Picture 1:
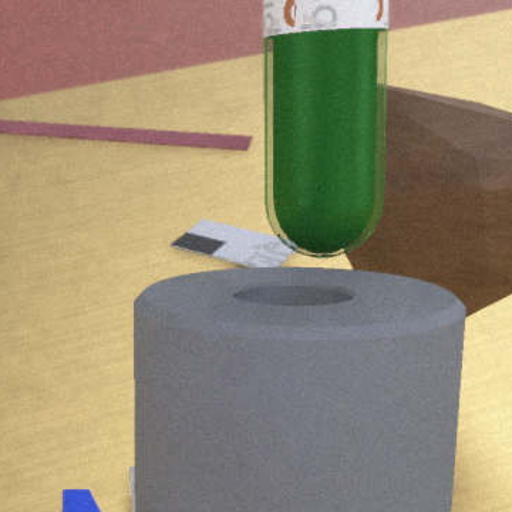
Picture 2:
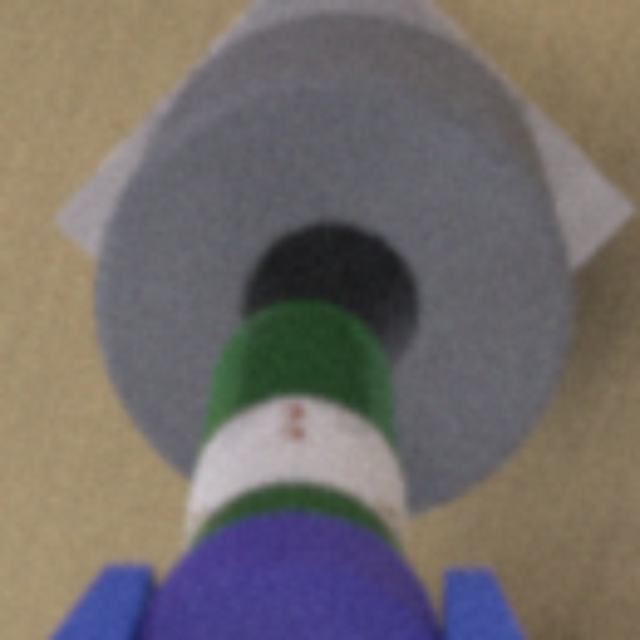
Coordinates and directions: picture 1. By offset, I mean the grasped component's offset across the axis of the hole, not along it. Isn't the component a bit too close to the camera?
No

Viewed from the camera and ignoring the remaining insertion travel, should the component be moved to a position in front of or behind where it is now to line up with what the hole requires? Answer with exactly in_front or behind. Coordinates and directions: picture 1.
in_front

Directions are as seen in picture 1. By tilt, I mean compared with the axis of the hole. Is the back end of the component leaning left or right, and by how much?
Left, 2°

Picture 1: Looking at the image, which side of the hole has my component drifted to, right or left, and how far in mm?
Right, 5.8 mm

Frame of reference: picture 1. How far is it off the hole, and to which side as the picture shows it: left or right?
5.8 mm to the right
